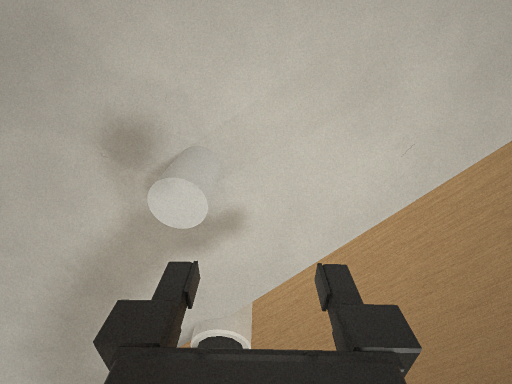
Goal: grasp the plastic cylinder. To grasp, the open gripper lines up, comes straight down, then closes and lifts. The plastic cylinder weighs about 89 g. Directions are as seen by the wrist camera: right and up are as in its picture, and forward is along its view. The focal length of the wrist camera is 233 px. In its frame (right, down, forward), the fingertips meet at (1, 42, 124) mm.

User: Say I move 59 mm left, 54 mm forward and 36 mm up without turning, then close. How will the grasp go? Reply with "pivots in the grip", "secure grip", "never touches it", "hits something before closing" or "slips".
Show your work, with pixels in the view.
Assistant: Open fingertips: (139, 198) and (220, 199)
Their height above the table: 56 mm
Way in: clear.
The fingers overlap it by 12 mm from their tips.
Width at the pads: 42 mm
Once gripped, the pads press on it head-on.
Weight: about 89 g
Center of mass: (190, 183), 3 mm horizontally from the middle of where it's gripped
The pads can hold that.
Answer: secure grip
